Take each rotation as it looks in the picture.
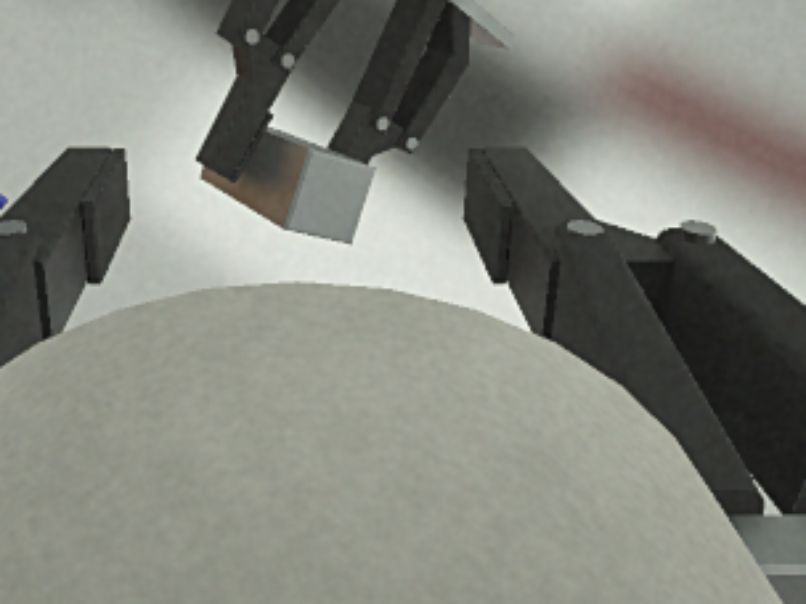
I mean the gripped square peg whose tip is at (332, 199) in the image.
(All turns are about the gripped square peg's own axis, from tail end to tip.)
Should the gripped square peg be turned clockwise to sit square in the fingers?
yes
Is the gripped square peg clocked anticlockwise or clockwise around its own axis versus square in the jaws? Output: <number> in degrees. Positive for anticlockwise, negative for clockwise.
+13
